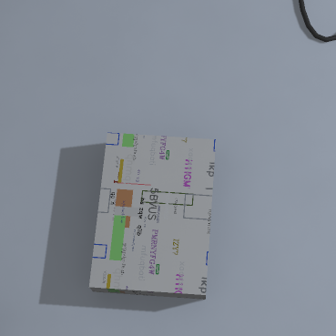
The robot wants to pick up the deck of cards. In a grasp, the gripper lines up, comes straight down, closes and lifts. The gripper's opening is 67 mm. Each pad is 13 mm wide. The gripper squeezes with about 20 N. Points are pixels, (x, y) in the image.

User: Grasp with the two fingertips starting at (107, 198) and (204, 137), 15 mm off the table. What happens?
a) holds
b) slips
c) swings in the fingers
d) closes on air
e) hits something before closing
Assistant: e
